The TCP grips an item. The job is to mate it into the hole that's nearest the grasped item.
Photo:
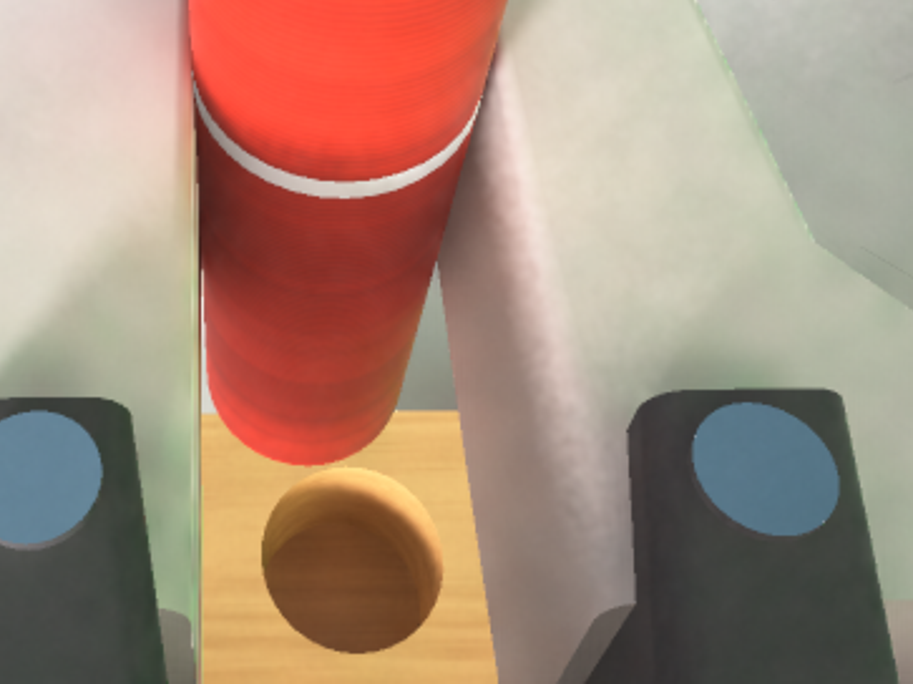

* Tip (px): (303,370)
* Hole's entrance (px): (351,556)
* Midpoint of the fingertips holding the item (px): (320,71)
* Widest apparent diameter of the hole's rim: 190 px
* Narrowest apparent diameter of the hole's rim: 177 px
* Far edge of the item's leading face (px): (321,284)
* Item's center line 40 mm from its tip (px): (340,29)
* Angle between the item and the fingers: 84°
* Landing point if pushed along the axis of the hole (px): (286,525)
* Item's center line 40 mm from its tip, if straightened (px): (341,29)

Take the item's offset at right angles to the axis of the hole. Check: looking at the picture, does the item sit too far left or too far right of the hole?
Too far left

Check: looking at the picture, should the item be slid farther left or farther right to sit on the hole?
Farther right

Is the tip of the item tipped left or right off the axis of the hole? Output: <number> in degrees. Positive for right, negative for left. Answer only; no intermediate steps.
0

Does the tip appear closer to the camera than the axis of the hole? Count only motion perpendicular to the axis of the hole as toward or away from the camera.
No
